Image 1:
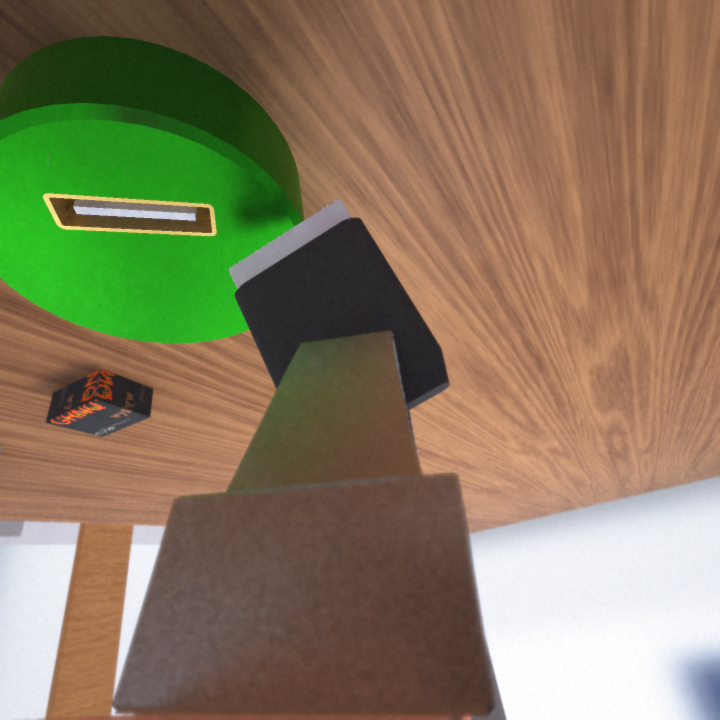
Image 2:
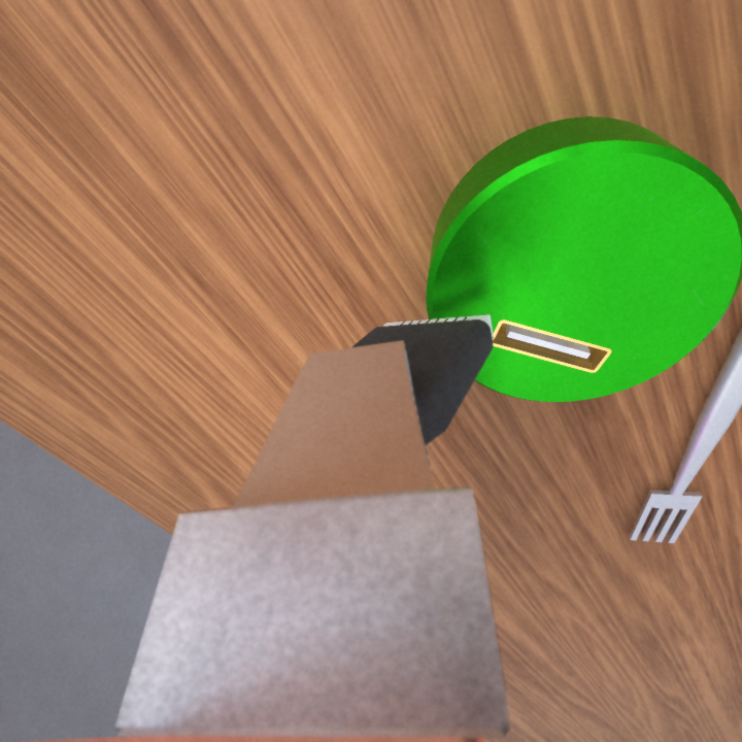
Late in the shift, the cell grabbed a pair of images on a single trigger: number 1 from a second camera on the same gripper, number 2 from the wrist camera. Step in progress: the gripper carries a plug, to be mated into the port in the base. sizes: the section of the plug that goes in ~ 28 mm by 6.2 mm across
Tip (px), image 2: [437, 330]
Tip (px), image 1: [288, 240]
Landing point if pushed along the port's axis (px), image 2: [438, 318]
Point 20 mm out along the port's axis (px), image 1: [123, 291]
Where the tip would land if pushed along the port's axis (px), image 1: [286, 223]
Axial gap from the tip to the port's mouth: 5.4 mm
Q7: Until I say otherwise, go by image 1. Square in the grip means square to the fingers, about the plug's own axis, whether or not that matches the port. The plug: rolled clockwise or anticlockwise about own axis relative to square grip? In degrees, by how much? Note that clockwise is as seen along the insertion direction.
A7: Anticlockwise, 14°
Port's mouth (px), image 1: [136, 216]
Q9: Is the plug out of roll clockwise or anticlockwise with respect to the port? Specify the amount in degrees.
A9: Anticlockwise, 31°
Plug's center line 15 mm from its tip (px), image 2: [414, 355]
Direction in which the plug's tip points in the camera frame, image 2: [0.46, -0.44, 0.77]
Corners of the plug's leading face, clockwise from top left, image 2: [386, 322], [490, 314], [493, 338], [391, 343]
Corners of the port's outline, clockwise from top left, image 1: [48, 197], [209, 207], [212, 233], [62, 225]
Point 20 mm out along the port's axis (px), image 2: [562, 399]
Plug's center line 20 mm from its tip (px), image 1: [327, 314]
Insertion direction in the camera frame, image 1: [-0.16, -0.85, 0.51]
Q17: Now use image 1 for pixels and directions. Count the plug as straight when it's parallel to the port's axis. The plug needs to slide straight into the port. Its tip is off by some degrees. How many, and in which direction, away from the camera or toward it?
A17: 3 degrees, toward the camera.
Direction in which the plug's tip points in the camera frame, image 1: [-0.46, -0.83, 0.31]
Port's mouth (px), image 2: [549, 347]
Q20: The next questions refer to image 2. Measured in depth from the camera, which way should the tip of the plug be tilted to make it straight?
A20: Toward the camera
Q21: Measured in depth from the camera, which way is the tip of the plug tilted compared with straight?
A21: Away from the camera
